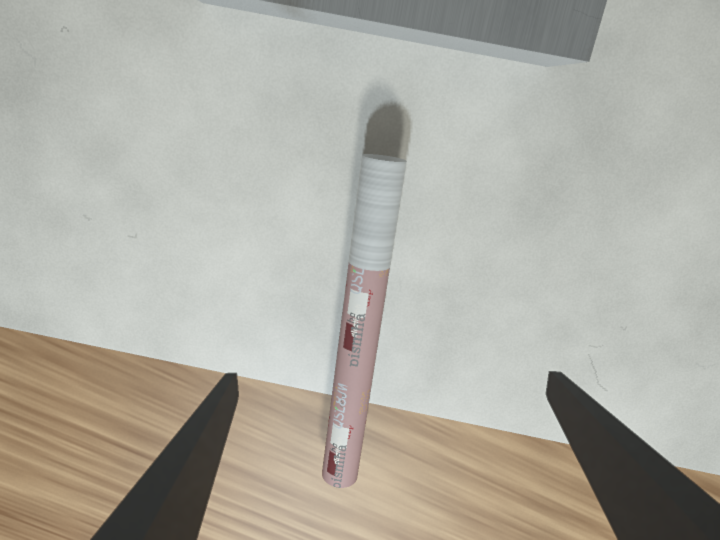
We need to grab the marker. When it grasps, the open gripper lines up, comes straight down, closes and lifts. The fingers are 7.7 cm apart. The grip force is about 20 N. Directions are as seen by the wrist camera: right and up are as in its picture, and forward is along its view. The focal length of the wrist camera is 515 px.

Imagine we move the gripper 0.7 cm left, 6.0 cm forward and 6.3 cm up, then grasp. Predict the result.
It's held firmly, and lifts cleanly.

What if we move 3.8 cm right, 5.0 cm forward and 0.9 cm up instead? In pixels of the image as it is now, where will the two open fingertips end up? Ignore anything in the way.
[383, 326] and [605, 326]

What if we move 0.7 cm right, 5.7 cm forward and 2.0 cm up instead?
[294, 292] and [507, 291]

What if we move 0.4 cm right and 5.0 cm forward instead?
[283, 351] and [505, 350]

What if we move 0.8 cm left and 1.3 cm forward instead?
[218, 373] and [499, 372]

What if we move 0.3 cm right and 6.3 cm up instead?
[251, 131] and [560, 132]

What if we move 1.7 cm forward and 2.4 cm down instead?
[252, 455] and [525, 453]
